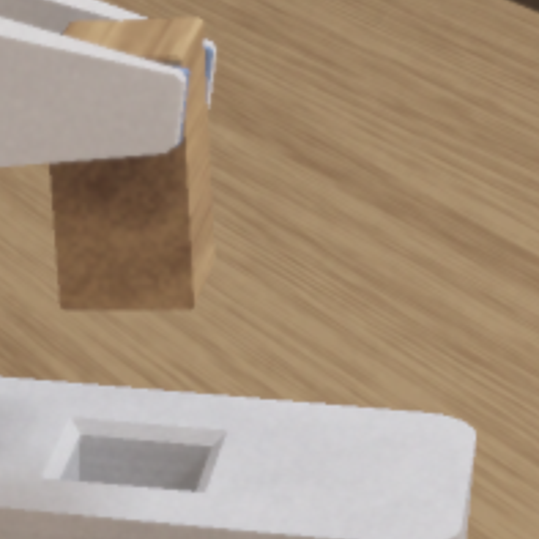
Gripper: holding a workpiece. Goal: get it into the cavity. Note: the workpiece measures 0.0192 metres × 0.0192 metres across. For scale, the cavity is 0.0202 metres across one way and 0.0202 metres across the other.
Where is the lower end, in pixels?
[138, 287]
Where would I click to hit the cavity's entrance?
[135, 453]
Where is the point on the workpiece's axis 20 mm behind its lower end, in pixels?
[130, 153]
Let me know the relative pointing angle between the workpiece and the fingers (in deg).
81
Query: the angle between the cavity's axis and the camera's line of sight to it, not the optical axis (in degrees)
67
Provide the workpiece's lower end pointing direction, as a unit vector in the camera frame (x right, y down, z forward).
[0.10, 0.89, 0.45]
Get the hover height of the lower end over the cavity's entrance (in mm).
27
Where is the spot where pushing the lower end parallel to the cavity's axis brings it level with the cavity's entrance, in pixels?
[132, 459]
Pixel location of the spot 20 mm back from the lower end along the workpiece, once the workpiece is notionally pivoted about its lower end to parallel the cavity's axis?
[143, 152]
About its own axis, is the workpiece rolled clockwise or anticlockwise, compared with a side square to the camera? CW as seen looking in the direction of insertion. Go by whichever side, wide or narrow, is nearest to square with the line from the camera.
clockwise
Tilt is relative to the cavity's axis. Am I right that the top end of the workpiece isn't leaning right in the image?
Yes
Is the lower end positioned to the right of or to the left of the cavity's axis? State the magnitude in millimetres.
1 mm left
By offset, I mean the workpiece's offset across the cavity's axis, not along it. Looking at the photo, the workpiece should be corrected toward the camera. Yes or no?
No
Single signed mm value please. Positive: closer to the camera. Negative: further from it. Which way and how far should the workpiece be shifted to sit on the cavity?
-2
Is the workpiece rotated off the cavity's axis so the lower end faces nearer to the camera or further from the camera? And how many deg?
1° further
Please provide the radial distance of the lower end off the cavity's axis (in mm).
2
